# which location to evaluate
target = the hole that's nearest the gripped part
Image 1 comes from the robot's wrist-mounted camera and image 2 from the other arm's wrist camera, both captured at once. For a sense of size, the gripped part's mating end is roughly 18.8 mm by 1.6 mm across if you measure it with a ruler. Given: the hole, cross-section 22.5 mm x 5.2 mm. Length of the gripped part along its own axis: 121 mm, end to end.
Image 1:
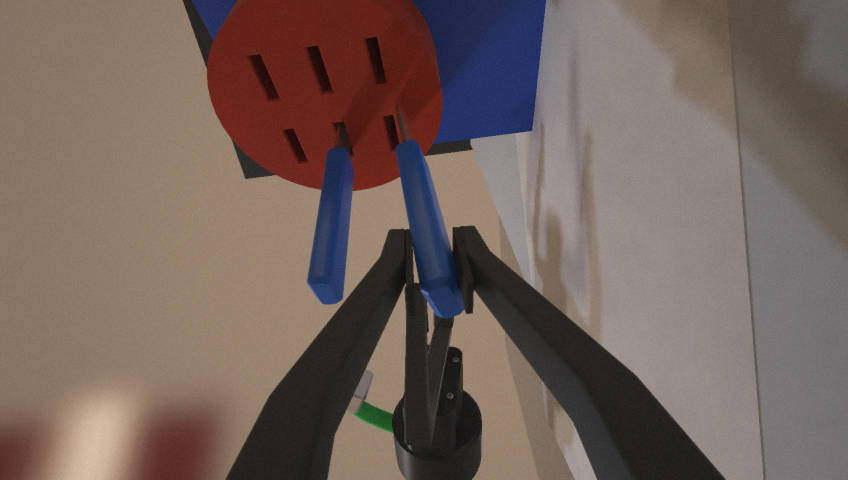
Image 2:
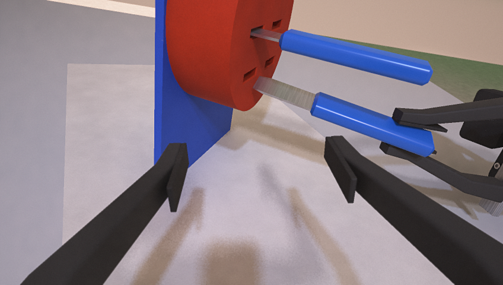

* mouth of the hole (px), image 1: [392, 133]
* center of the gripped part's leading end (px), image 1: [402, 114]
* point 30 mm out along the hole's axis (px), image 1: [392, 171]
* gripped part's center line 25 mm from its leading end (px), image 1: [407, 139]
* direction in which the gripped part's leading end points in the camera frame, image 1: [-0.15, -0.67, 0.73]
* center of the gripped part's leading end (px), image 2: [256, 81]
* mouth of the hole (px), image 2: [250, 75]
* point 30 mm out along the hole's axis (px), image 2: [295, 87]
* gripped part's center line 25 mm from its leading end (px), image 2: [290, 94]
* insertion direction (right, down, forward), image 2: [-0.92, -0.31, 0.24]
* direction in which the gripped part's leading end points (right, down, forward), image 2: [-0.93, -0.35, 0.09]
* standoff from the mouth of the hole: 0.9 mm
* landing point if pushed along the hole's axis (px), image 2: [254, 81]
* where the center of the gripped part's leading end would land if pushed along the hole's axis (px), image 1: [402, 113]
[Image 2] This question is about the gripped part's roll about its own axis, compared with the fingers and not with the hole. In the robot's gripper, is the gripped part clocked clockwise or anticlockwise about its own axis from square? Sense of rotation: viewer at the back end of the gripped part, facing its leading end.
anticlockwise
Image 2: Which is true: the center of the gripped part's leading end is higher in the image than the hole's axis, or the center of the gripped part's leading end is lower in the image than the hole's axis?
lower
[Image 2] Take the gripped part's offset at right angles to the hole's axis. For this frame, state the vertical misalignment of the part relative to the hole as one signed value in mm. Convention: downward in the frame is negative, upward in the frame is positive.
-3.1 mm
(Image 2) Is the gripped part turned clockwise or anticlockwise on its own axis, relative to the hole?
anticlockwise
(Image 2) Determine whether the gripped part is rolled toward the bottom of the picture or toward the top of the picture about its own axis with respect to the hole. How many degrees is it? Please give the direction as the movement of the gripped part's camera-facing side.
13.1 degrees down
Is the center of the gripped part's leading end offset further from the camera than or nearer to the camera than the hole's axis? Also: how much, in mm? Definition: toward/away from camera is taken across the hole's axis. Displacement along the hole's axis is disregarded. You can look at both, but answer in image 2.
13.5 mm further
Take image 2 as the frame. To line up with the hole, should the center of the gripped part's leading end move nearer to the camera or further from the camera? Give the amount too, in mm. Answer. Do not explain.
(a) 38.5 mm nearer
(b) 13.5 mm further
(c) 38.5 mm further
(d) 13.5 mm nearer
d
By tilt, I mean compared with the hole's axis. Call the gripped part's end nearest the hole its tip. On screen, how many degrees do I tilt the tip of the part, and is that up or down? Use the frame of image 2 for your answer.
3.8°, down
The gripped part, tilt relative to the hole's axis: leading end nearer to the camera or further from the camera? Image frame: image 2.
nearer
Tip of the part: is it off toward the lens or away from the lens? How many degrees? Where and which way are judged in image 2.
Toward the lens, 8.4°
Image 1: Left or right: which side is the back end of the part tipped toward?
Right
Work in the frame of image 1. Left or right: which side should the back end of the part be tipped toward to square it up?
Left
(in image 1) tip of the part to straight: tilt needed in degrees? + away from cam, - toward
-7.7°
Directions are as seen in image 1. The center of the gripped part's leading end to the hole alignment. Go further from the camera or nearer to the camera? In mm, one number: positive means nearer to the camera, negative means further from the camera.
-12.7
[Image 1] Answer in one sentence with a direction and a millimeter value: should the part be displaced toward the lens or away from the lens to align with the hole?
It should be displaced 12.7 mm away from the lens.
